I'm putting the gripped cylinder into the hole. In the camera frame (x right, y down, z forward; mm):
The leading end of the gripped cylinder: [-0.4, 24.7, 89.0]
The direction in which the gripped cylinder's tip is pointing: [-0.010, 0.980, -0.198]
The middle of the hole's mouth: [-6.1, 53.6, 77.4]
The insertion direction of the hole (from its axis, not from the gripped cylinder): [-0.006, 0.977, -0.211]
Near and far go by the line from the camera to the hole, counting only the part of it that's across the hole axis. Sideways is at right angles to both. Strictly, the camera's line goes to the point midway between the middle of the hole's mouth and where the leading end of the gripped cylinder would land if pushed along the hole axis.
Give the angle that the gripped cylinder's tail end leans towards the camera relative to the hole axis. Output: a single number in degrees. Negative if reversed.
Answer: 1
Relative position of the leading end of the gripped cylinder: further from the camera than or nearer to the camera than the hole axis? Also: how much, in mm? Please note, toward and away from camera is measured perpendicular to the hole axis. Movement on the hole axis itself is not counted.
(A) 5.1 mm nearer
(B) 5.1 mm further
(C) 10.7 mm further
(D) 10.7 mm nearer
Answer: B
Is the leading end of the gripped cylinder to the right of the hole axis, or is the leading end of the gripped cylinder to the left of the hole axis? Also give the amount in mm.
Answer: 5.7 mm right
